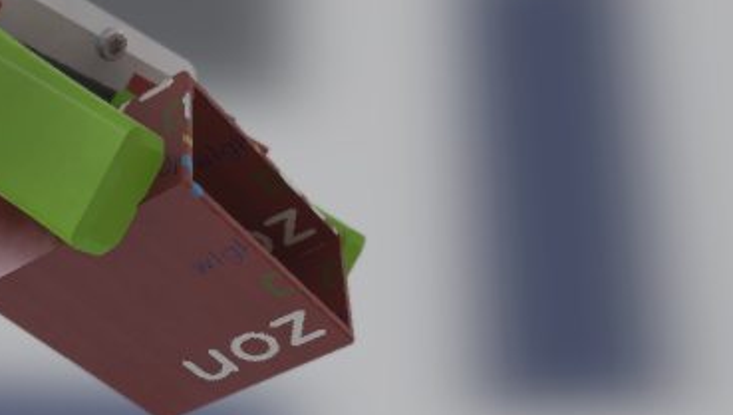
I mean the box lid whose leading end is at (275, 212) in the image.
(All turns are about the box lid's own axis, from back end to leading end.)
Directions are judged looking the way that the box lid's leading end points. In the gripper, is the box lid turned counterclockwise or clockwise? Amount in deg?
20° counterclockwise
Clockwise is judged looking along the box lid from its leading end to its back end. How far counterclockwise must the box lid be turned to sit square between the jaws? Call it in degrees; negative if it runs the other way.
20
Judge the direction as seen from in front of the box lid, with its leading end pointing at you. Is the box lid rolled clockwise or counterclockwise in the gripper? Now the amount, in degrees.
20° clockwise
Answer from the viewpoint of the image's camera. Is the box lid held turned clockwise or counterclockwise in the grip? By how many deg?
20° clockwise
